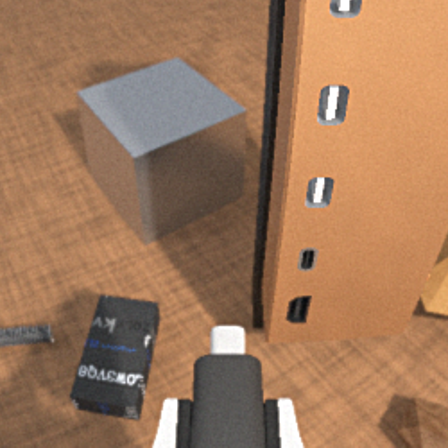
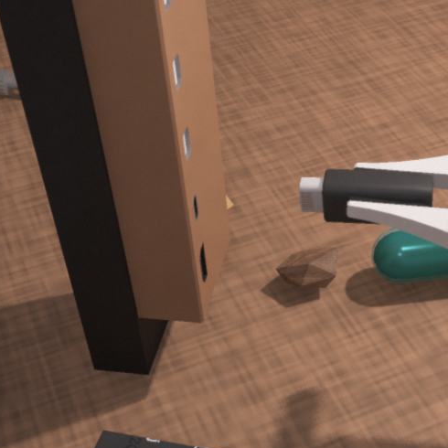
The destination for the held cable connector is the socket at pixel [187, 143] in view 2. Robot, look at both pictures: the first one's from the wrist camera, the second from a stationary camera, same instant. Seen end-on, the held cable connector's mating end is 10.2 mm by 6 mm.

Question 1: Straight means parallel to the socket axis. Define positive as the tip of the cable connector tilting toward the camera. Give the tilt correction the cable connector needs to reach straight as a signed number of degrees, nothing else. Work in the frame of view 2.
2

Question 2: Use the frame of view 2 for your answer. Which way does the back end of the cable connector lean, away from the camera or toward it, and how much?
Toward the camera, 2 degrees.

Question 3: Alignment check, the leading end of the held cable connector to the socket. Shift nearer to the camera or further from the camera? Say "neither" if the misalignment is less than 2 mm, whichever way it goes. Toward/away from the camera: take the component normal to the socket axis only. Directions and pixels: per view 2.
Further

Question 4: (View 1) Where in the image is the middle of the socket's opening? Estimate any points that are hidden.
(319, 193)

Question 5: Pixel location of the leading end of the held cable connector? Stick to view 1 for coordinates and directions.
(227, 339)

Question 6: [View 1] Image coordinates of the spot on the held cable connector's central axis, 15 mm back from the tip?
(227, 408)

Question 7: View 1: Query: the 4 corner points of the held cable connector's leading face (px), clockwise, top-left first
(210, 325), (244, 325), (243, 353), (212, 353)

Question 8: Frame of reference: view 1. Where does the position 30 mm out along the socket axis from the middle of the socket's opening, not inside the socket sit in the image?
(337, 292)

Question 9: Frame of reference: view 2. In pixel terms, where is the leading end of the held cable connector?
(301, 194)

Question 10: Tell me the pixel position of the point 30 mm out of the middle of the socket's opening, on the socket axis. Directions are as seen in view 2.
(278, 150)

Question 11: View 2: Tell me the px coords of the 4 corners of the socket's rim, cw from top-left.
(187, 124), (191, 151), (186, 162), (182, 135)

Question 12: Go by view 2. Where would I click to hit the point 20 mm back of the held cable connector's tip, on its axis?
(367, 197)

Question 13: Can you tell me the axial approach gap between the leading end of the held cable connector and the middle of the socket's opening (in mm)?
41

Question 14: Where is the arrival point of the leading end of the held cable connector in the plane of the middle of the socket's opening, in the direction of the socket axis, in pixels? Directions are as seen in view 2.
(168, 184)

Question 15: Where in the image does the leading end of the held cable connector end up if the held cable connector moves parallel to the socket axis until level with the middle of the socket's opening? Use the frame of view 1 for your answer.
(227, 192)

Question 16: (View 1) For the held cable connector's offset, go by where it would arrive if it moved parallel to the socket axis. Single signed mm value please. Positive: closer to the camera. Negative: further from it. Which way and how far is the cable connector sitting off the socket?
3
